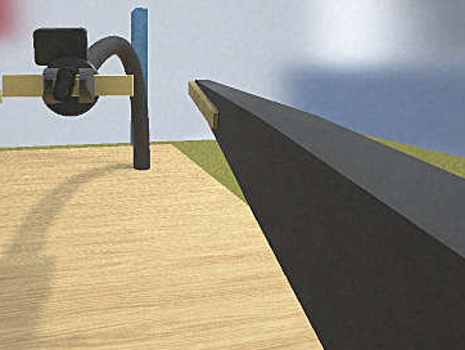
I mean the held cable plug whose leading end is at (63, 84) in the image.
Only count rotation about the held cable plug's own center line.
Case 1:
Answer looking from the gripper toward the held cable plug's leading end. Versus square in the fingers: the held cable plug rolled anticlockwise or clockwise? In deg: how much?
12.3 degrees anticlockwise
